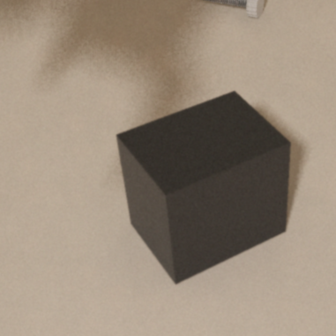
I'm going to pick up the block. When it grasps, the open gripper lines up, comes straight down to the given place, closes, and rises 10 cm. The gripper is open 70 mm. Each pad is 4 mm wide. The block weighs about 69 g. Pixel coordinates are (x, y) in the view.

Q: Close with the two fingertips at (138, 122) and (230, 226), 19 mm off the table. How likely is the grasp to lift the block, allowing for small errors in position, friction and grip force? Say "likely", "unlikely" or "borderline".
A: borderline
